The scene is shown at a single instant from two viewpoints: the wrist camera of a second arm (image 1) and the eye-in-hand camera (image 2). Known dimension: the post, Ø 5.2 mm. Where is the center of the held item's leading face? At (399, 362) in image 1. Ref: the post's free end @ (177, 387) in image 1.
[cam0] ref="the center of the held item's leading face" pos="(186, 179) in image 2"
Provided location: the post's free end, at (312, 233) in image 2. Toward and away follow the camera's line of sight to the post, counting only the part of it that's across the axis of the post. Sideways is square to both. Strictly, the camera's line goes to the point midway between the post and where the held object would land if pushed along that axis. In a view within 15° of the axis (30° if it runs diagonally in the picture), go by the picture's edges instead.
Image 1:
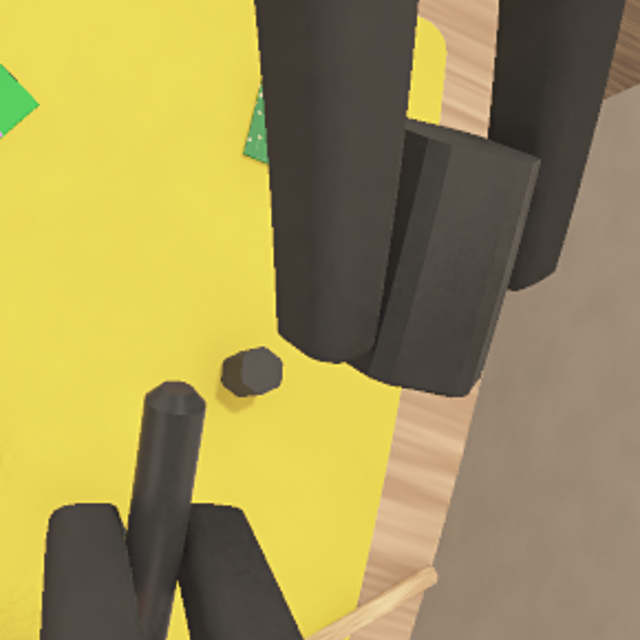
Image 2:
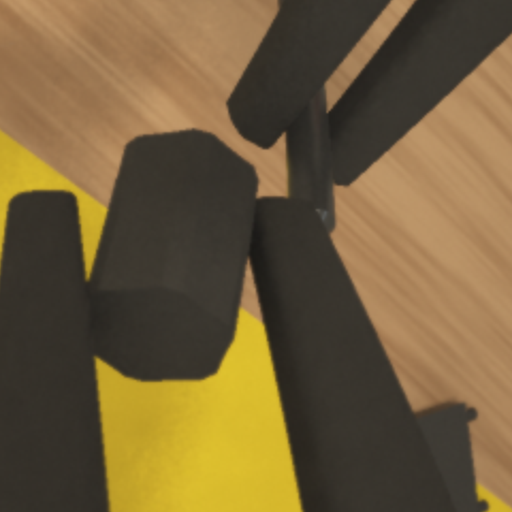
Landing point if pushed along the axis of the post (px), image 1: (390, 405)
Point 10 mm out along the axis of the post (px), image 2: (315, 311)
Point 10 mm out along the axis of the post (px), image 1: (192, 270)
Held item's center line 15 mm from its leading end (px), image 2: (160, 302)
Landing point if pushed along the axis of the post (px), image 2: (187, 150)
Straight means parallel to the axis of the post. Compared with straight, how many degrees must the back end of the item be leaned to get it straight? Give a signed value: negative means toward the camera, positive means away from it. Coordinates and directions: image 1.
-4°
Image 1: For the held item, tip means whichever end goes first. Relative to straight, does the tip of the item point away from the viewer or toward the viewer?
toward
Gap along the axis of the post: 3.8 mm
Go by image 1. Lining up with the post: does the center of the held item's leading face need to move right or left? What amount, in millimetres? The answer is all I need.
Left, 17.6 mm
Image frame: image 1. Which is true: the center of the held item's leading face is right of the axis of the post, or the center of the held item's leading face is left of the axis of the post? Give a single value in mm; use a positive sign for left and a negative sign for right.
-17.6
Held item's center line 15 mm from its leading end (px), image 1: (446, 184)
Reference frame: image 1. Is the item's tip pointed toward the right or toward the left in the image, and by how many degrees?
Toward the left, 5°
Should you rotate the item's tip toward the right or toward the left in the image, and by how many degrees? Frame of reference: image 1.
Toward the right, 5°
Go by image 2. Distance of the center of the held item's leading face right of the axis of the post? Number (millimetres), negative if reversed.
-12.7
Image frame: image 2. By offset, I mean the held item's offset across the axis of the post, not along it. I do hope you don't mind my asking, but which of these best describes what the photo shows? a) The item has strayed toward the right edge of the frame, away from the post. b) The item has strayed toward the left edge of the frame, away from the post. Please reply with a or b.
b
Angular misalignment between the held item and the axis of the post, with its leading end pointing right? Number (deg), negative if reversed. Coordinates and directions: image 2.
6
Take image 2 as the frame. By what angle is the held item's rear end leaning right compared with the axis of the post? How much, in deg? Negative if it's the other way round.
-6
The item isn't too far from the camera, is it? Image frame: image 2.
No, it isn't.
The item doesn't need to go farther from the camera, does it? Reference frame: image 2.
Yes, it does.
